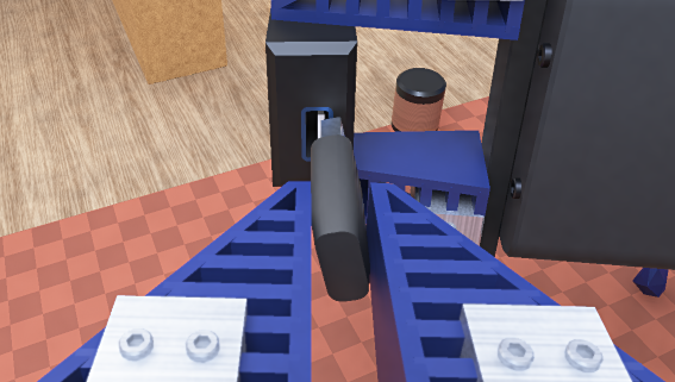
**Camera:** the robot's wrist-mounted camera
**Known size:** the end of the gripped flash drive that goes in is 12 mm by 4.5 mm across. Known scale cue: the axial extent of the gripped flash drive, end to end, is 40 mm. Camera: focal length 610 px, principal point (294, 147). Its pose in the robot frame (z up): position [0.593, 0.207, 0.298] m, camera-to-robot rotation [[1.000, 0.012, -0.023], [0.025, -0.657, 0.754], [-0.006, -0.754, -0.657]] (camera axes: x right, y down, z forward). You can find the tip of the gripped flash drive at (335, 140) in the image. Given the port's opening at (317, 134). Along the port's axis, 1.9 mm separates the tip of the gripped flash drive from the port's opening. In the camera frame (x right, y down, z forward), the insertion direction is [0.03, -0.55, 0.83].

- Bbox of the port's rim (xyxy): [305, 110, 328, 157]
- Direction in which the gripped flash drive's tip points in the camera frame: [0.03, -0.55, 0.83]
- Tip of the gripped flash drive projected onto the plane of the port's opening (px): (335, 135)
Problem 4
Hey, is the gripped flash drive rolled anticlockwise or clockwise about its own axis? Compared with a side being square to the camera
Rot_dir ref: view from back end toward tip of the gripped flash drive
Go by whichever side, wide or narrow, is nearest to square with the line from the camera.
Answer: Anticlockwise
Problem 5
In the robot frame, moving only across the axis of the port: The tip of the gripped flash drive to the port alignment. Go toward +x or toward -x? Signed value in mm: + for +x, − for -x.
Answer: -4.1
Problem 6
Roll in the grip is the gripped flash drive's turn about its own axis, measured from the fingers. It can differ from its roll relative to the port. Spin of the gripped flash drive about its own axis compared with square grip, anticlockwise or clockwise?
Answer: Anticlockwise
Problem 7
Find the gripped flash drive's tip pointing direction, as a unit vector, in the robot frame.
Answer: [0.00, 0.99, -0.13]
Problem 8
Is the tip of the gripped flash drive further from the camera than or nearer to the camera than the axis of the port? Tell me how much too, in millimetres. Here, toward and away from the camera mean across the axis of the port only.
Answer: 0.4 mm further
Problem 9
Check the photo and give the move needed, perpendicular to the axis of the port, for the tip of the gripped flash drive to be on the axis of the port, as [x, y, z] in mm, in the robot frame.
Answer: [-4.1, 0.0, 0.2]
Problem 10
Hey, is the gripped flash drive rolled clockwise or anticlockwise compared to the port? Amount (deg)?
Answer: 11° anticlockwise
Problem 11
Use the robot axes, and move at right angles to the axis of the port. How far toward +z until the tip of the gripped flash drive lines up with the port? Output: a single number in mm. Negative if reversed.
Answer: 0.2
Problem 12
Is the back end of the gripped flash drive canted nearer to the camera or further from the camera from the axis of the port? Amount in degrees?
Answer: 0°
